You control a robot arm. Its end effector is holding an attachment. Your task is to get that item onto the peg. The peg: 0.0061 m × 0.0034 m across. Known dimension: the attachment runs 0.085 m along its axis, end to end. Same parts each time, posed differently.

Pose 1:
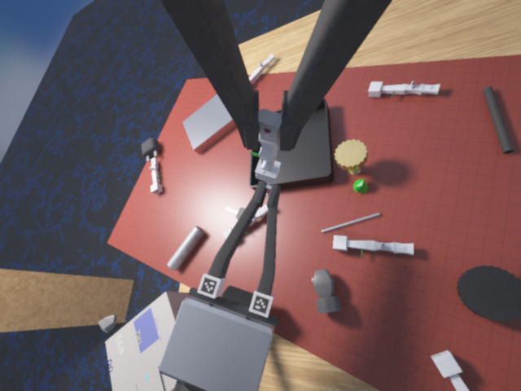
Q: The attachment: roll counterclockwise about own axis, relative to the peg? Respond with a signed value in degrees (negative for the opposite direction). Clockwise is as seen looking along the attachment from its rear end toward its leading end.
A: -2

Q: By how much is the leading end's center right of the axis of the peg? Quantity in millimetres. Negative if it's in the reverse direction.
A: 1.5

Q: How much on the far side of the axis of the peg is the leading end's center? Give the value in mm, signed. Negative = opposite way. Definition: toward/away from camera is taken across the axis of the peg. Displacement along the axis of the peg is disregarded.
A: -1.2

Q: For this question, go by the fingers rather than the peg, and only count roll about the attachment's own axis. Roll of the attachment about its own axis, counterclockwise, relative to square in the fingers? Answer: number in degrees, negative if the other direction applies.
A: -17
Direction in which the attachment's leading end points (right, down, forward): [0.02, 0.25, 0.97]

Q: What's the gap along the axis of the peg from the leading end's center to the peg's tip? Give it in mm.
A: Unclear from this far: probably 17 to 43 mm. A closer look would help.

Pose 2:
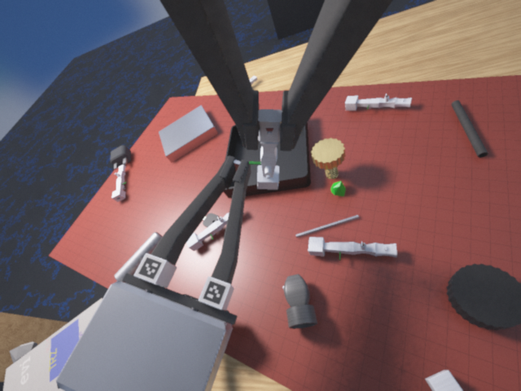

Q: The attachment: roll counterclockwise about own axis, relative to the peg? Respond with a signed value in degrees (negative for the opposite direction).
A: 17

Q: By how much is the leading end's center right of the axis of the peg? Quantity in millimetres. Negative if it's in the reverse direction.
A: 25.3

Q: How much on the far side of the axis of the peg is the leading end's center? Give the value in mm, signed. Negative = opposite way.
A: -22.6

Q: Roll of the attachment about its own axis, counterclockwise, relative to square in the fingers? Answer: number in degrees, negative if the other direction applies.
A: 0
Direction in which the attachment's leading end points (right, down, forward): [0.02, 0.34, 0.94]
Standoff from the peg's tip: 2.6 mm

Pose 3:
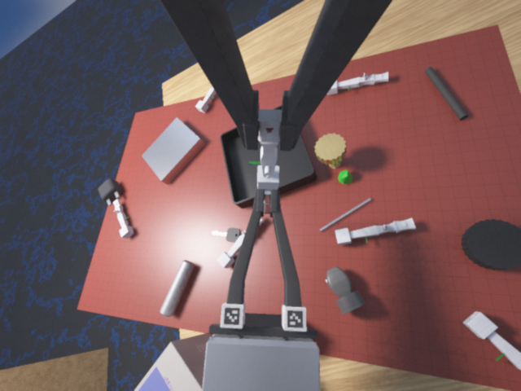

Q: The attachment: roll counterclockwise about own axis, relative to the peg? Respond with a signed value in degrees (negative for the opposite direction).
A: 0

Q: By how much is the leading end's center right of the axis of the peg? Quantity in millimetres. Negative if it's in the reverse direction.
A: 0.0

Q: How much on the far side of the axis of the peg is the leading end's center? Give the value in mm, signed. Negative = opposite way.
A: 0.0

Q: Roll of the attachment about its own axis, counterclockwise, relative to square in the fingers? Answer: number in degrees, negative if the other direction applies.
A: 0
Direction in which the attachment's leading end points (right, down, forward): [0.02, 0.34, 0.94]

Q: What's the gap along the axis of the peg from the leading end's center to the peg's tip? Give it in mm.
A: Unclear from this far: probably 6 to 30 mm. A closer look would help.

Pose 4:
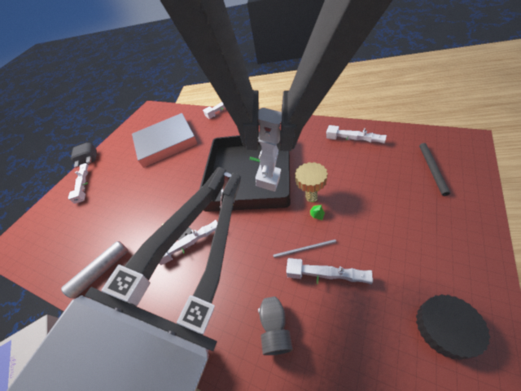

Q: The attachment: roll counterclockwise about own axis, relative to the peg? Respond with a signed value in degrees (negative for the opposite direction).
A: 3

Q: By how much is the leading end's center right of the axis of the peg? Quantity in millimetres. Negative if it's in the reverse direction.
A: 33.9

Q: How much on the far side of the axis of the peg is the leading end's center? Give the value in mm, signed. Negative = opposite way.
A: -1.5

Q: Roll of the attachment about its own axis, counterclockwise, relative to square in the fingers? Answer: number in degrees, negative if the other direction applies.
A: -16
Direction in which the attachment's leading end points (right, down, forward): [0.02, 0.34, 0.94]
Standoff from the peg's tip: 6.0 mm

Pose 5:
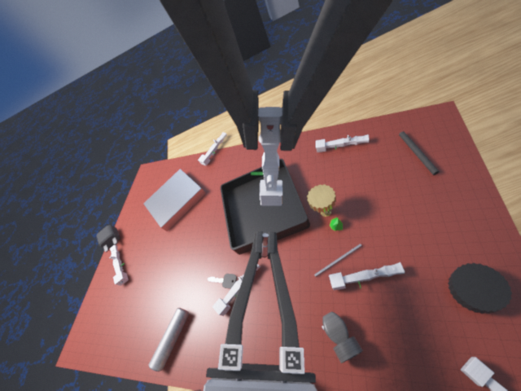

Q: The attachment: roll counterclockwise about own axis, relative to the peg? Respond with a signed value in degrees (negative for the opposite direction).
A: 0

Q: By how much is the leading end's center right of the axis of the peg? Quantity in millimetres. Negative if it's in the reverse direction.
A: 2.2

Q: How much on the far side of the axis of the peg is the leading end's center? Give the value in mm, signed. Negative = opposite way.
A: 4.8

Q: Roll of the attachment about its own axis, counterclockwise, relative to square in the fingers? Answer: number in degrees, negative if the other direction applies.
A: 0
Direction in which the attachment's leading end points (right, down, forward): [0.04, 0.53, 0.85]

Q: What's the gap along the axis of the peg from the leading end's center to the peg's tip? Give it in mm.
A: Unclear from this far: probably 42 to 68 mm. A closer look would help.

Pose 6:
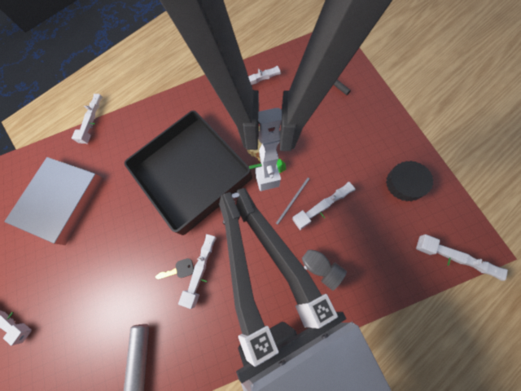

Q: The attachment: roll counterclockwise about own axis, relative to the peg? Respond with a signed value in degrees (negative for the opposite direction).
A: -10

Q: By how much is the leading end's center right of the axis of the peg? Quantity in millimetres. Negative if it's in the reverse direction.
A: 19.7

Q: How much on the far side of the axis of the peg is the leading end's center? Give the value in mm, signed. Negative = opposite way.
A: 19.7

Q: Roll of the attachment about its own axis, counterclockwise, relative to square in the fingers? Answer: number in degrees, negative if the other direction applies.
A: 16
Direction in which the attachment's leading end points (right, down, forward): [0.02, 0.34, 0.94]
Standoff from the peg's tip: 8.0 mm
